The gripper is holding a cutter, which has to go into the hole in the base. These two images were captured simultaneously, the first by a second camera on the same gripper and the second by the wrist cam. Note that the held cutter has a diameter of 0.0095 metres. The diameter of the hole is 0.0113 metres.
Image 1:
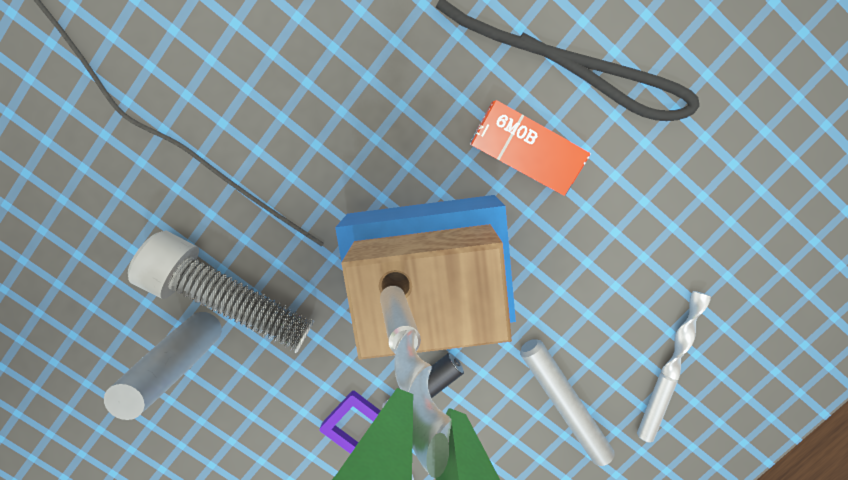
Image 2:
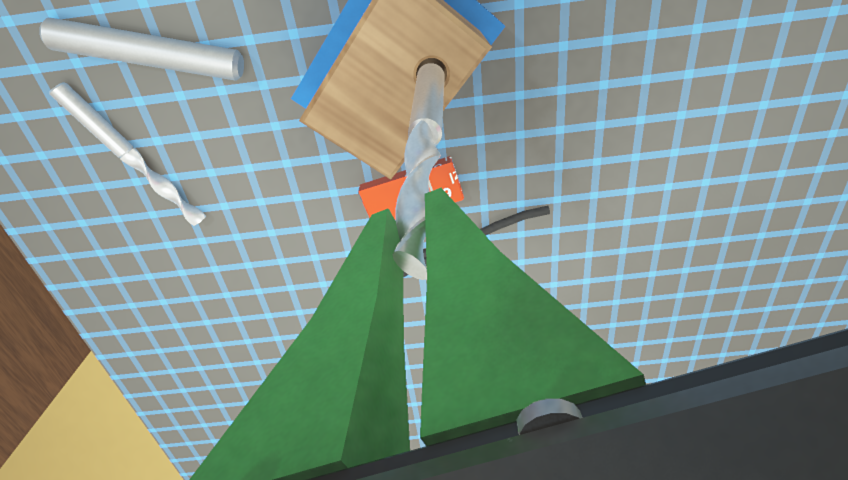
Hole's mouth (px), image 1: (395, 286)
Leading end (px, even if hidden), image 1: (392, 297)
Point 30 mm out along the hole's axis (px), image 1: (390, 316)
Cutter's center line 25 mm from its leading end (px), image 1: (399, 321)
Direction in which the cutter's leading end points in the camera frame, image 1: [-0.16, -0.18, 0.97]
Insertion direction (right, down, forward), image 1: [0.00, -0.23, 0.97]
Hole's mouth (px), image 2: (431, 74)
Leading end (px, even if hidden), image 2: (431, 75)
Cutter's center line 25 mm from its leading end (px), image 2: (427, 108)
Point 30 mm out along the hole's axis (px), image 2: (435, 98)
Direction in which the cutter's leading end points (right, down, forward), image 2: [0.05, -0.65, 0.76]
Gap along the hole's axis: 8 mm
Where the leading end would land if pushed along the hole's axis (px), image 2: (430, 70)
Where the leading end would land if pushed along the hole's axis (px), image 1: (393, 289)

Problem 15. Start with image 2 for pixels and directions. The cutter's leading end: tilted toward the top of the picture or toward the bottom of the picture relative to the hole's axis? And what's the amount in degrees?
Up, 8°

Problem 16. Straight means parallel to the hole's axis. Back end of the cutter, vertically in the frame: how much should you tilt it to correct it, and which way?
8°, up

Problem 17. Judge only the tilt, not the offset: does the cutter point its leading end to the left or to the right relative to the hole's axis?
Right

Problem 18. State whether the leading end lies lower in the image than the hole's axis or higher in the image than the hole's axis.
Higher

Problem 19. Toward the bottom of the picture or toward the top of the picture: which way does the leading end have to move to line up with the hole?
Down
